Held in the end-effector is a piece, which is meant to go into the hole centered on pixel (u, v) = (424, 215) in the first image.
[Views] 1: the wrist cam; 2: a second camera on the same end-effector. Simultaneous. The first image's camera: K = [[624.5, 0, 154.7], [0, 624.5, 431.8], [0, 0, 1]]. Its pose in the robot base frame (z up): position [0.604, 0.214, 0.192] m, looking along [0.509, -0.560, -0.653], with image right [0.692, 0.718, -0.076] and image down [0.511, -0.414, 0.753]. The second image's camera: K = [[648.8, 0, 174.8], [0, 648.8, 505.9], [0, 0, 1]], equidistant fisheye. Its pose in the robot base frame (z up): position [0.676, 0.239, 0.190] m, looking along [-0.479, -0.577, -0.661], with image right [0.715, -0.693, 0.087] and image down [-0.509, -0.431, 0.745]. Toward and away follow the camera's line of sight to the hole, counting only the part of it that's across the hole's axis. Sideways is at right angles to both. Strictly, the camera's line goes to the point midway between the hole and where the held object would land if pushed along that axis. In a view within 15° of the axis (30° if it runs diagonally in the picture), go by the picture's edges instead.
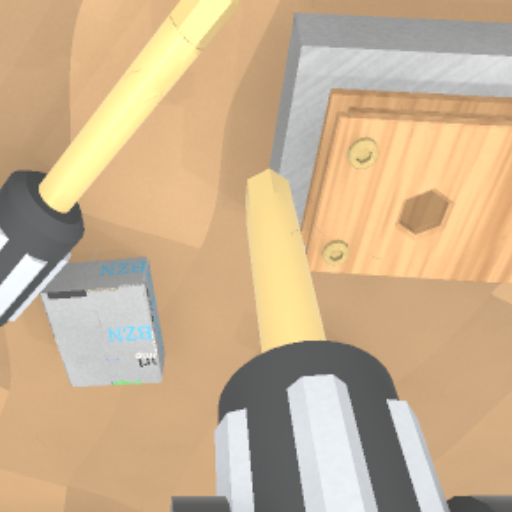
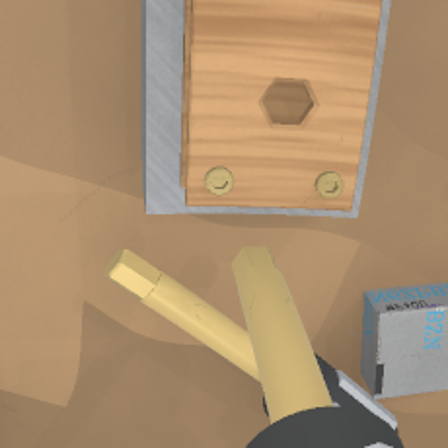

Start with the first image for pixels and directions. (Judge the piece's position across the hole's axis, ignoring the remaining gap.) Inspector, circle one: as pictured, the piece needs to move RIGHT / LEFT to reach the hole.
Right

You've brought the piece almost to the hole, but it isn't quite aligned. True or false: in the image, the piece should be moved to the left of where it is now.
False

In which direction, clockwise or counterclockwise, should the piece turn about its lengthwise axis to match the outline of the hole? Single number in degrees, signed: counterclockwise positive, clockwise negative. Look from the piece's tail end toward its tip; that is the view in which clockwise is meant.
-2

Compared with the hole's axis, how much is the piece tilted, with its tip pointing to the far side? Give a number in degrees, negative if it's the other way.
2

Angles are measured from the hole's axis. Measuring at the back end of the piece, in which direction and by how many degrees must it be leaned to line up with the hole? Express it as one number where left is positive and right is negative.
+3°

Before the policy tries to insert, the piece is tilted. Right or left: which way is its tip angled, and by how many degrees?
Left, 3 degrees

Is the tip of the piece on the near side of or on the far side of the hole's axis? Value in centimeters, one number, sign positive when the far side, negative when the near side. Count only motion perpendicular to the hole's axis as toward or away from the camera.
-1.72

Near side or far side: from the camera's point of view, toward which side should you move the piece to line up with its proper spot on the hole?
Far side
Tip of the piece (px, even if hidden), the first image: (266, 190)
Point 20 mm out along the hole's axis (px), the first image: (448, 277)
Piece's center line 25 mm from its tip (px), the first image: (278, 262)
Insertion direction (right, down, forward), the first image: [0.08, -0.75, 0.65]
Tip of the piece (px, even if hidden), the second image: (253, 262)
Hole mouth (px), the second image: (289, 104)
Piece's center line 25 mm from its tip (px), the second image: (275, 329)
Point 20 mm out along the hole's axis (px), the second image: (322, 135)
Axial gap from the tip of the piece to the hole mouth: 0.18 cm
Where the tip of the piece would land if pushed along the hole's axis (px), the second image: (251, 258)
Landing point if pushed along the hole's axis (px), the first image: (265, 185)
